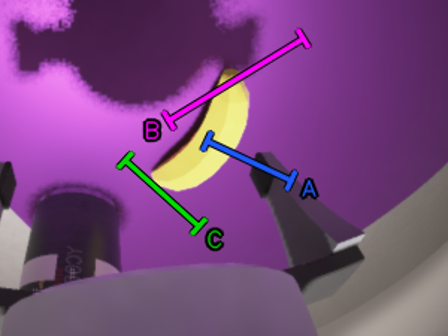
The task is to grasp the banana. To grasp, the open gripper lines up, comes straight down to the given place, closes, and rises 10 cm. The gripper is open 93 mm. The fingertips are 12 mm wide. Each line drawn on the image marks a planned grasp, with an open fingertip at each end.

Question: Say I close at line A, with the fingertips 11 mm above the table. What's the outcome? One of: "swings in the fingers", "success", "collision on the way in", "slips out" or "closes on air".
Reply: collision on the way in
